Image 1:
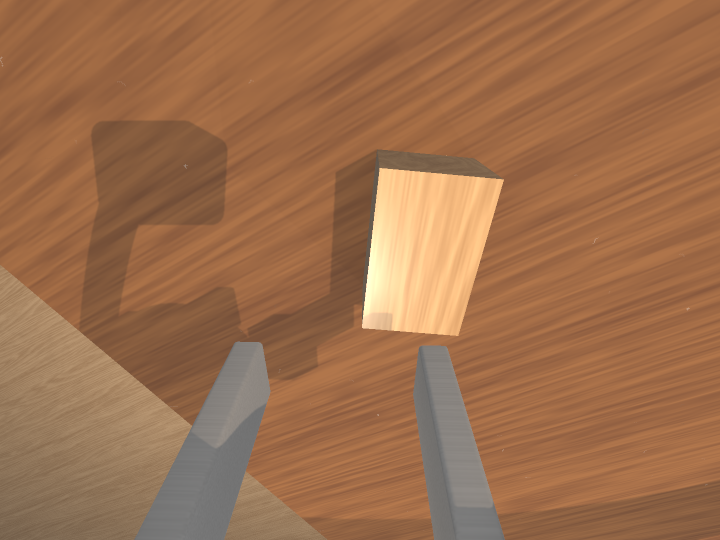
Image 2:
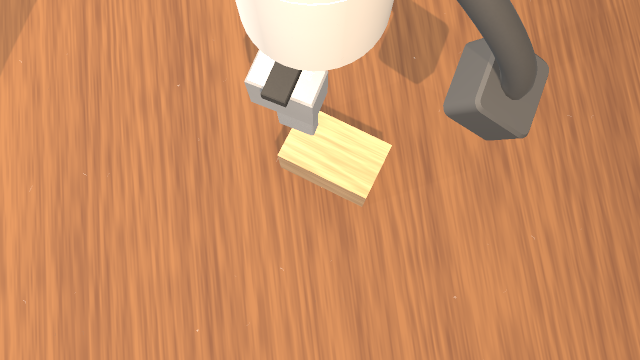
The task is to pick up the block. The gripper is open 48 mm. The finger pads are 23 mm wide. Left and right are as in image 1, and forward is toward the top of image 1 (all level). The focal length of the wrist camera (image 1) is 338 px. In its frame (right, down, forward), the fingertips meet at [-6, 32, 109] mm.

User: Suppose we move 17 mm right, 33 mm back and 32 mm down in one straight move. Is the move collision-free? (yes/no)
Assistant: yes
